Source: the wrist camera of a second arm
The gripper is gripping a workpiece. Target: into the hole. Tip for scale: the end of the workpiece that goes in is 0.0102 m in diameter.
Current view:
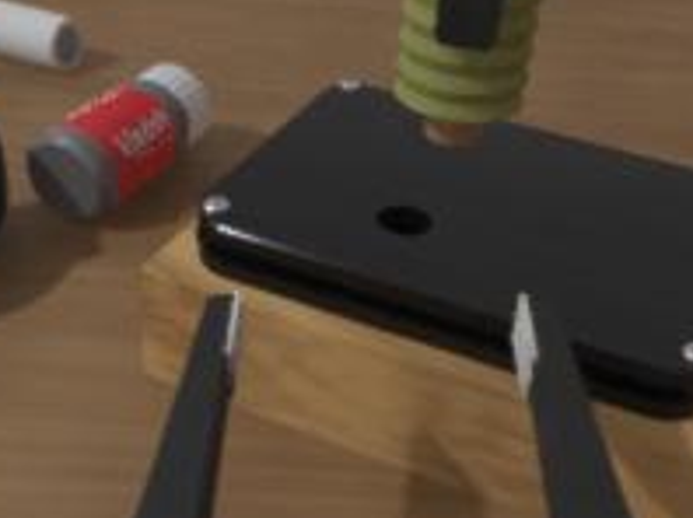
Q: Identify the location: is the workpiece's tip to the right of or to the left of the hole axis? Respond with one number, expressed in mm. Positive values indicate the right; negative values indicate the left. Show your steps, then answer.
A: Tip at (452, 134), hole at (404, 220)
Gap along the axis ≈ 21.9 mm
Pushed straight in, it lands at (434, 237)
Its miss has a component of 32.3 px to the right
Scale that way ≈ 5.08 px/mm
Offset = 32.3 / 5.08 = 6.4 mm
Final answer: 6.4
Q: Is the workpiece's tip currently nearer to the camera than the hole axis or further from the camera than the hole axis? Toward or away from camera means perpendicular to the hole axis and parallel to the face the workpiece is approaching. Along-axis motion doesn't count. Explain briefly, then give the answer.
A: Tip at (452, 134), hole at (404, 220)
Gap along the axis ≈ 21.9 mm
Pushed straight in, it lands at (434, 237)
Its miss has a component of 12.3 px nearer to the camera
Scale that way ≈ 2.67 px/mm
Offset = 12.3 / 2.67 = 4.6 mm
Final answer: nearer
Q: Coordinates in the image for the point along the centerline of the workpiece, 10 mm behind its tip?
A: (460, 81)
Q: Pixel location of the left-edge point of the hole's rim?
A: (376, 216)
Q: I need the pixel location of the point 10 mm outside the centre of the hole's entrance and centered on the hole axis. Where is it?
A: (410, 175)
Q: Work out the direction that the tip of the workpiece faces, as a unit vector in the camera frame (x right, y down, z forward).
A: [-0.07, 0.79, 0.61]
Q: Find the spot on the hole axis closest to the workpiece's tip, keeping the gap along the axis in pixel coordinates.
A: (419, 118)
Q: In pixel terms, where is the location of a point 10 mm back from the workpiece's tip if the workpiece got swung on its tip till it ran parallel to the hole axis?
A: (461, 81)
